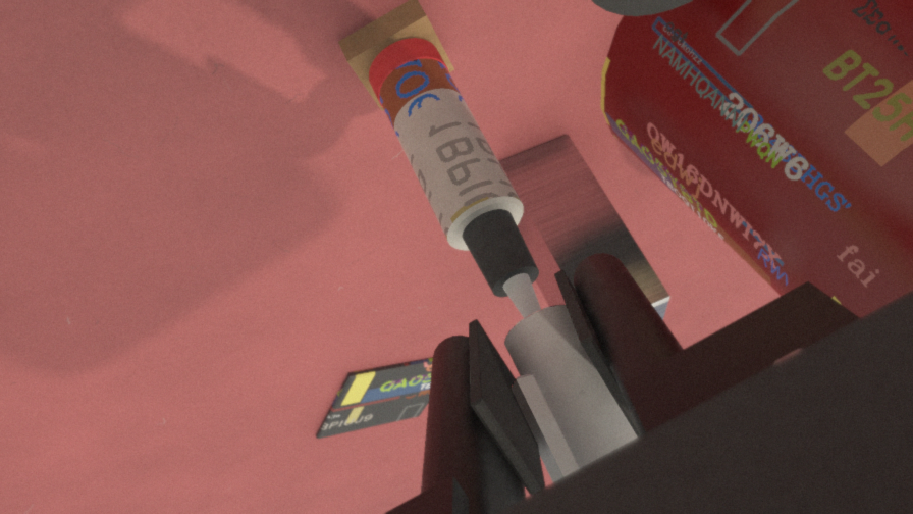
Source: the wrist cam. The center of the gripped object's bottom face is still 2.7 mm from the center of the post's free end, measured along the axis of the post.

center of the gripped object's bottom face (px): (539, 326)
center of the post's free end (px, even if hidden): (536, 321)
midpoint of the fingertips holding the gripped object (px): (541, 338)
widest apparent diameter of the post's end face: 17 px
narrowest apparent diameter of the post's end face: 7 px
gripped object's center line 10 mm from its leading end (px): (572, 389)
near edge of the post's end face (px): (535, 318)
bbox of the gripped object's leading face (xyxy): [503, 303, 574, 347]
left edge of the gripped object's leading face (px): (504, 344)
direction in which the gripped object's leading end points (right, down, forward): [-0.39, -0.78, 0.49]
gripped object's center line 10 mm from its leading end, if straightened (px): (572, 389)
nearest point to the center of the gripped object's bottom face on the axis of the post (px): (544, 337)
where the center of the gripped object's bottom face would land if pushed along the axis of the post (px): (530, 310)
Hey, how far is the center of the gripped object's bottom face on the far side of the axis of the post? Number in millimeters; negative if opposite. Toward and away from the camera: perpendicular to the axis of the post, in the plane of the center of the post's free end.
-4.5
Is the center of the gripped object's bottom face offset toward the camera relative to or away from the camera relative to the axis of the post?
toward
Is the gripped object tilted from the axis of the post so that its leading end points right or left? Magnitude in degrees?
0°
